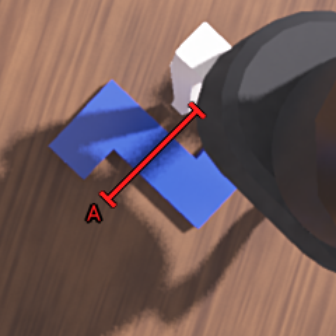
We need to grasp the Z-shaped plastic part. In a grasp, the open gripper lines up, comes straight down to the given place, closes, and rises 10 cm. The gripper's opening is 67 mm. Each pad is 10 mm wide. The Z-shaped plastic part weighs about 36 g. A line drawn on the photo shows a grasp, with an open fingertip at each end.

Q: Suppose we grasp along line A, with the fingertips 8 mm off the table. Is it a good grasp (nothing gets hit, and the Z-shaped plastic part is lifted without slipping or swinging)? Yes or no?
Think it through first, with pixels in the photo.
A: Open fingertips: (107, 199) and (197, 110)
Way in: clear.
The fingers overlap it by 4 mm from their tips.
Width at the pads: 25 mm
Once gripped, the pads press on it head-on.
Weight: about 36 g
Center of mass: (153, 154), 0 mm horizontally from the middle of where it's gripped
The pads can hold that.
Answer: Yes
